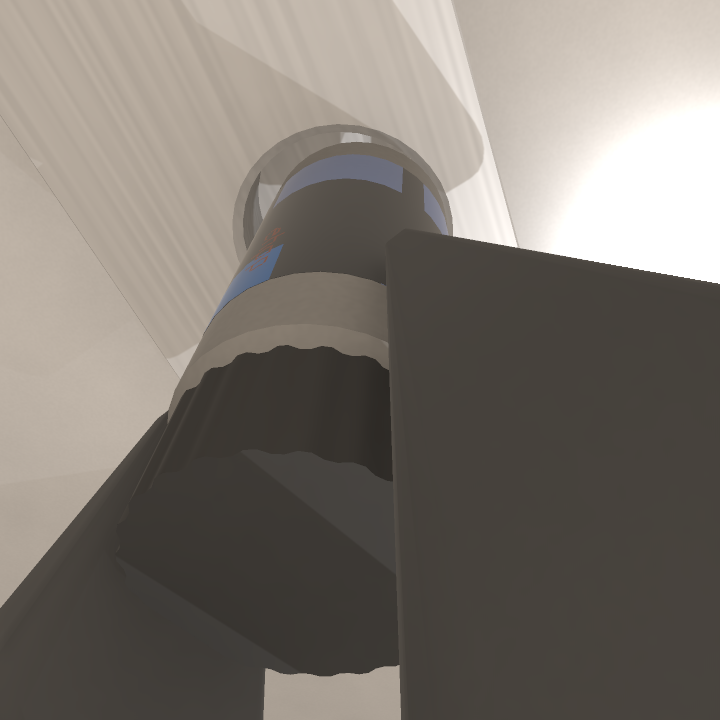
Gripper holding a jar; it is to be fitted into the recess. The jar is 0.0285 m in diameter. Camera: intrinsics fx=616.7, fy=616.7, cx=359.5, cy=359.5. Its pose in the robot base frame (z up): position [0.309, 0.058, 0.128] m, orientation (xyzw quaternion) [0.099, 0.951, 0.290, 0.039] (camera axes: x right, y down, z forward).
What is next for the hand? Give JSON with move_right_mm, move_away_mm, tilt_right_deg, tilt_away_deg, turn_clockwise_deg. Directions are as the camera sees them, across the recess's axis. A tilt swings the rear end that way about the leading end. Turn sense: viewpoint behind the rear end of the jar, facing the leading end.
{"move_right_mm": -2.7, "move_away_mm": 2.9, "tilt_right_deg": 3, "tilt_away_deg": -1, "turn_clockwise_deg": 0}
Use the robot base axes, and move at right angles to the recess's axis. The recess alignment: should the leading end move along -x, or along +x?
+x
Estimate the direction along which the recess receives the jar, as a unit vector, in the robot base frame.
[0.00, 0.00, -1.00]
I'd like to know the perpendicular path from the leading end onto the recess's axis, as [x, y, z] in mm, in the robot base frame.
[3.4, 2.0, 0.0]
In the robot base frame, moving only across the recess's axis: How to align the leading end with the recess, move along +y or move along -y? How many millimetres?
+y, 2.0 mm
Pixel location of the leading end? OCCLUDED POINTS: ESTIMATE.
(359, 225)
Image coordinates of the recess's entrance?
(342, 238)
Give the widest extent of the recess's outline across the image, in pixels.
203 px
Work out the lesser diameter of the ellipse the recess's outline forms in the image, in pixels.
189 px
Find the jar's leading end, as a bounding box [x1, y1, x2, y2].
[287, 151, 433, 290]
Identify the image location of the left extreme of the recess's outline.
(241, 230)
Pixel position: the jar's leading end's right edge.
(432, 233)
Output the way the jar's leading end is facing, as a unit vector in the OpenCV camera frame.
[0.07, -0.57, 0.82]
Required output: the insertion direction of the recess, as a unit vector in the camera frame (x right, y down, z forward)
[0.02, -0.56, 0.83]
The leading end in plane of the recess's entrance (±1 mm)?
Yes
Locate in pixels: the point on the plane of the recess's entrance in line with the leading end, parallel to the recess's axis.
(359, 224)
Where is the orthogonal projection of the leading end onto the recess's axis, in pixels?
(342, 240)
